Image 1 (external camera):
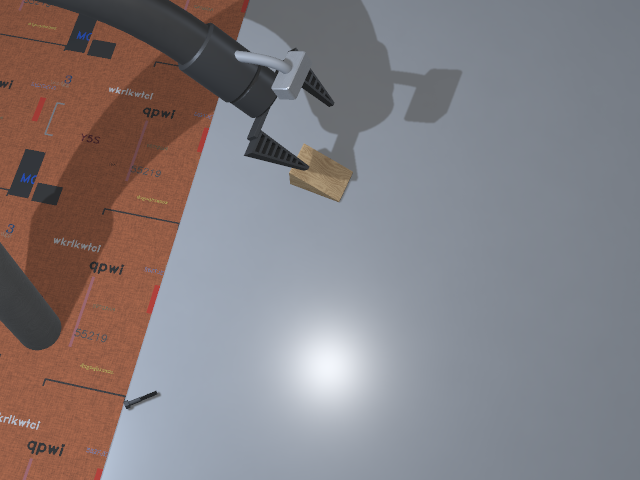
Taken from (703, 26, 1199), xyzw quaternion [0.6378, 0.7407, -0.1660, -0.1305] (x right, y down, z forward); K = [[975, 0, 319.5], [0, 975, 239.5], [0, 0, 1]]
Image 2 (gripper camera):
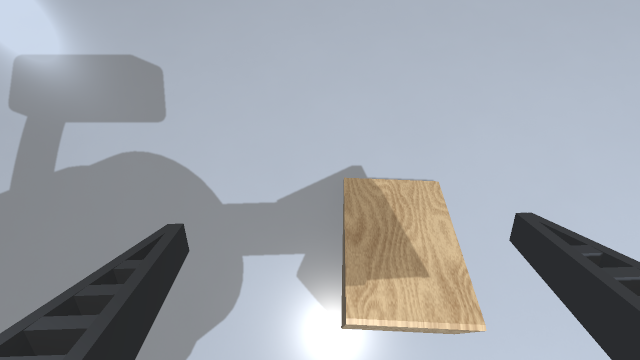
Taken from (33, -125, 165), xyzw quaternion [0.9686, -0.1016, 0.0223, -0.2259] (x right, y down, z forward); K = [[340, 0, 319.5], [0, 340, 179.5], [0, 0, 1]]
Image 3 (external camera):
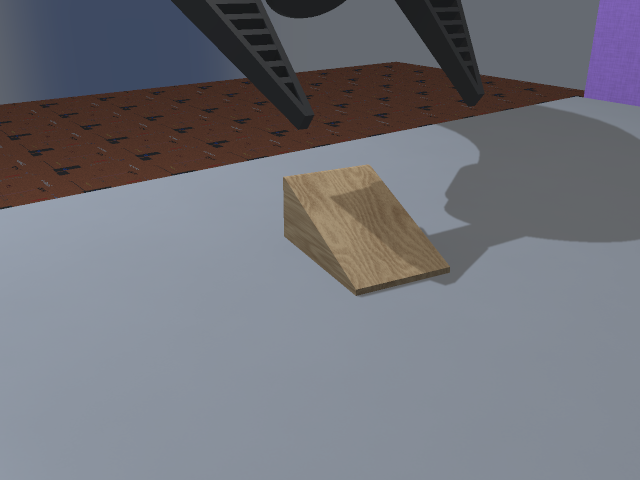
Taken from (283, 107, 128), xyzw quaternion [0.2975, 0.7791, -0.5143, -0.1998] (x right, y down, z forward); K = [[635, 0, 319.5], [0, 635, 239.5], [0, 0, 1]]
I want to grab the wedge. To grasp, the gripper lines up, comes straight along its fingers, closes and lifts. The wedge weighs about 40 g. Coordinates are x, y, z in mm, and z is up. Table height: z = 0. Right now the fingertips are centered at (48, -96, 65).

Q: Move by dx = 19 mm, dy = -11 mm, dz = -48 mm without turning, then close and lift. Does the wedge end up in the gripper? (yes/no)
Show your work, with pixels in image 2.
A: Open fingertips: (274, 285) and (509, 277)
Their height above the table: 18 mm
Way in: clear.
The fingers overlap it by 25 mm from their tips.
Width at the pads: 51 mm
Once gripped, the pads press on it head-on.
Weight: about 40 g
Center of mass: (399, 265)
The pads can hold that.
Answer: yes

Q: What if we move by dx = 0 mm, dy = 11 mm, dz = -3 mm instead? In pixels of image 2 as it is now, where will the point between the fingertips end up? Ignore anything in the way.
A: (341, 202)

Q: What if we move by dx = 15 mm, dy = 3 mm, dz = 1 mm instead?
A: (393, 211)

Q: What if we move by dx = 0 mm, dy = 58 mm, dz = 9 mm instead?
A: (312, 69)
